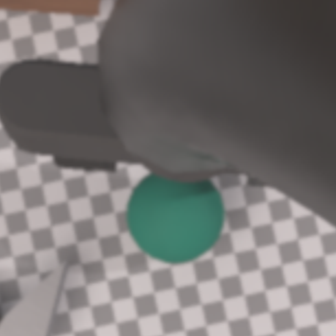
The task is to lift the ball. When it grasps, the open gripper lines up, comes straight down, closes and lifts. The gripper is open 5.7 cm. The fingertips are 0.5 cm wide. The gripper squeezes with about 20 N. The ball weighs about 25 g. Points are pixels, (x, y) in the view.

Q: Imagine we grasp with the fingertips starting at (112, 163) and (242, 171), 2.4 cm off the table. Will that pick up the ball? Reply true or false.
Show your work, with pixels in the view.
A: Way in: clear.
The fingers overlap it by 0.9 cm from their tips.
They only catch its edge, so the first finger pushes it aside.
Answer: false
